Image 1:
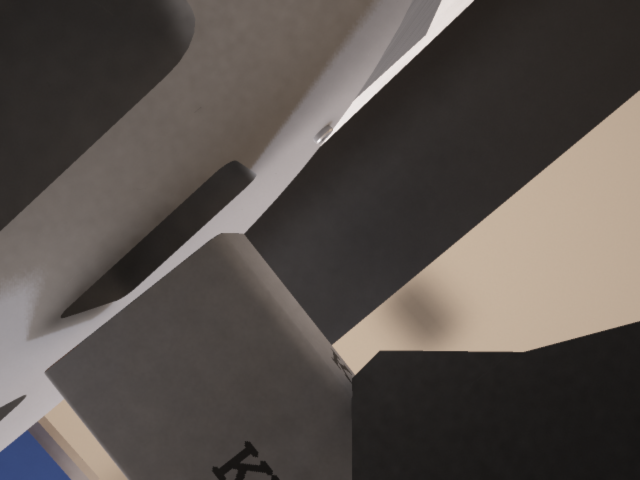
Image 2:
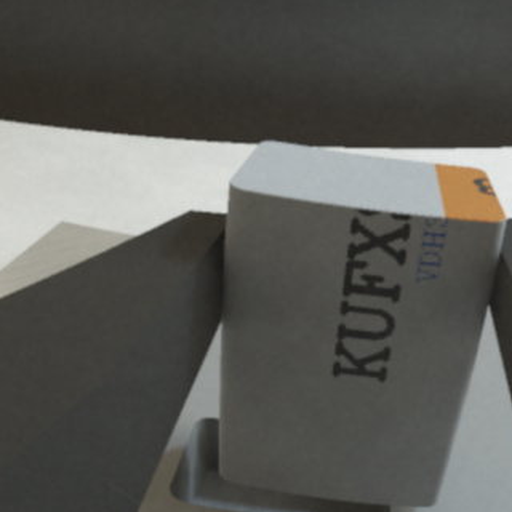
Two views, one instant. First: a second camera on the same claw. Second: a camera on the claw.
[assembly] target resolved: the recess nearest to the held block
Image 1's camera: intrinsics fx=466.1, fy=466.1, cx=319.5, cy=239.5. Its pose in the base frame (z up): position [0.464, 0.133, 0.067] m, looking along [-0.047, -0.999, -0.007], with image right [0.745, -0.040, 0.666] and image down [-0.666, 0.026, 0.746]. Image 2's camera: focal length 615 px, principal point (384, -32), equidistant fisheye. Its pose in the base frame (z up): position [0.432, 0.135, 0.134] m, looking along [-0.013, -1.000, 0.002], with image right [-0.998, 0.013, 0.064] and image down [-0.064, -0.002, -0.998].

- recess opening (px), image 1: (169, 238)
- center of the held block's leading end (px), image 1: (155, 295)
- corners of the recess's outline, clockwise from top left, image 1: (52, 322), (231, 157), (259, 175), (124, 298)
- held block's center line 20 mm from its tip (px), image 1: (229, 389)
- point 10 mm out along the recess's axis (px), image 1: (209, 283)
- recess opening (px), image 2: (284, 469)
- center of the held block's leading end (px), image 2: (333, 454)
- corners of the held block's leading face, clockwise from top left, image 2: (244, 399), (433, 424), (440, 508), (215, 479)
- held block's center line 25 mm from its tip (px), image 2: (349, 340)
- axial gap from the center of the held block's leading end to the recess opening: 5.4 mm
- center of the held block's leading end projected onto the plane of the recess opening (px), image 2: (332, 474)
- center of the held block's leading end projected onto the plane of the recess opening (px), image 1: (133, 271)

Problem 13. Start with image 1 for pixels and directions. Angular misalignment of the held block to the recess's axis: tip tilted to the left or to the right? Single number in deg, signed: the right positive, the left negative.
3

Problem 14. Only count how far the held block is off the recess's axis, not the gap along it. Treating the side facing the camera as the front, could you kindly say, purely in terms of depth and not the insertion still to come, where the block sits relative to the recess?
Behind it

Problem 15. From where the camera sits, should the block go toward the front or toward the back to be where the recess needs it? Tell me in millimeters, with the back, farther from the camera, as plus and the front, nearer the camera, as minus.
-2.3 mm

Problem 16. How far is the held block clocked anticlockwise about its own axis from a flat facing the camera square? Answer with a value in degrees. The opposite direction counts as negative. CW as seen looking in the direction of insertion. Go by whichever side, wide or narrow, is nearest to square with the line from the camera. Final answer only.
20

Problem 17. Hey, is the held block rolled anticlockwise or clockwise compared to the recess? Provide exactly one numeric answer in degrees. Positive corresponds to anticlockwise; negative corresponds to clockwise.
-2

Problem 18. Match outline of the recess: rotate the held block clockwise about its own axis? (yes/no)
no

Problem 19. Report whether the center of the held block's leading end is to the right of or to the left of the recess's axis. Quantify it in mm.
7.8 mm left

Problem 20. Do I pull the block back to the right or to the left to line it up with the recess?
right

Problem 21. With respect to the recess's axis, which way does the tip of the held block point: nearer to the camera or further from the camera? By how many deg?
1° nearer
